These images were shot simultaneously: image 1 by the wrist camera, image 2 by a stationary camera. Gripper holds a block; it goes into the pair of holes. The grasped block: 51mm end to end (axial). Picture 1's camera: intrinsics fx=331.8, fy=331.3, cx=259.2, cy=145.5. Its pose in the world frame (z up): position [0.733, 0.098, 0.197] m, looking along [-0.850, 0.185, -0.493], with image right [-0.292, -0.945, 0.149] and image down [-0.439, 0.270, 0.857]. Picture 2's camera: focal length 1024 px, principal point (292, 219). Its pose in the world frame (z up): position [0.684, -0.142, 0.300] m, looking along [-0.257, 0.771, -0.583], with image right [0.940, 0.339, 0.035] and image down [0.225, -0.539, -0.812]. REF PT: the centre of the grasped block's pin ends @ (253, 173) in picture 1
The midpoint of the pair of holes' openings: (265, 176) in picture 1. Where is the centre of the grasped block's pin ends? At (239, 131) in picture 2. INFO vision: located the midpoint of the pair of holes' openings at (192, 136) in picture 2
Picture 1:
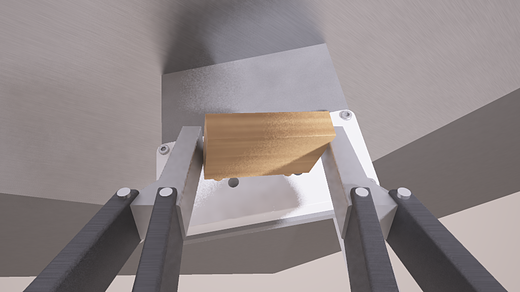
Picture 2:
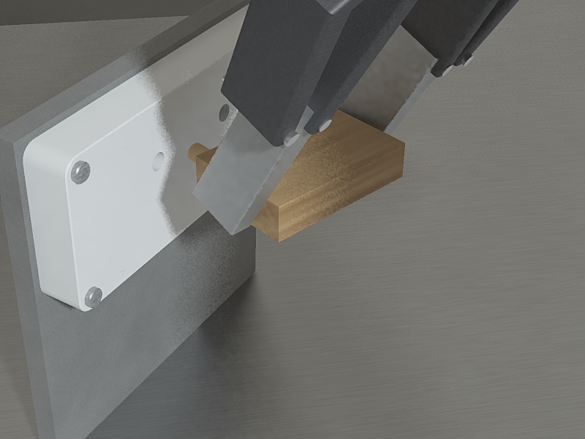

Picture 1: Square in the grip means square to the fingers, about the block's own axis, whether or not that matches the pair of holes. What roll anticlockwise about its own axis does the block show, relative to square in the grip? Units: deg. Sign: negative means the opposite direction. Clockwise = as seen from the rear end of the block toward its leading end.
9
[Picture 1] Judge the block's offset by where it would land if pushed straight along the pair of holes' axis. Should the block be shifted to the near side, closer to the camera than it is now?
No
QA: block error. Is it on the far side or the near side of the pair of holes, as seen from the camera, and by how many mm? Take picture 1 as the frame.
Near side, 3 mm
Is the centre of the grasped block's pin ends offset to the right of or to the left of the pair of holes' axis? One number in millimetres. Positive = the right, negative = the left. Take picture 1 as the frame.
-6
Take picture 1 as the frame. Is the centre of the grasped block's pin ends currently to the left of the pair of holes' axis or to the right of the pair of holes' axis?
Left
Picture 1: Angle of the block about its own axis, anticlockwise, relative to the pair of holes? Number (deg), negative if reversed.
0
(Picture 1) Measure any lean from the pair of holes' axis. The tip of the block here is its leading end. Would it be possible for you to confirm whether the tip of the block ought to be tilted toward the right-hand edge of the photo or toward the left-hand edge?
It ought to be tilted toward the right-hand edge.
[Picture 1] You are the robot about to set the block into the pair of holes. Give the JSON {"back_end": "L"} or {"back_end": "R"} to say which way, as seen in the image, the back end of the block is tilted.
{"back_end": "R"}
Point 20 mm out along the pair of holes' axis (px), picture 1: (262, 161)
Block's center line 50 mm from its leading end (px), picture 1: (271, 125)
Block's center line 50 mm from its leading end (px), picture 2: (342, 189)
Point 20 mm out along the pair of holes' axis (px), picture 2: (240, 153)
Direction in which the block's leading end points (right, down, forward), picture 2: [-0.68, -0.42, 0.60]
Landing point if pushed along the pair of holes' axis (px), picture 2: (202, 118)
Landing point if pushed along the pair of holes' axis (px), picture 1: (256, 184)
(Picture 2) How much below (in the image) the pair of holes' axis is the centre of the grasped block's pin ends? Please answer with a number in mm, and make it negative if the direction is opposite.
-7
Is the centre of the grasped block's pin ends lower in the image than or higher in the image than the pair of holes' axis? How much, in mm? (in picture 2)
Higher, 7 mm
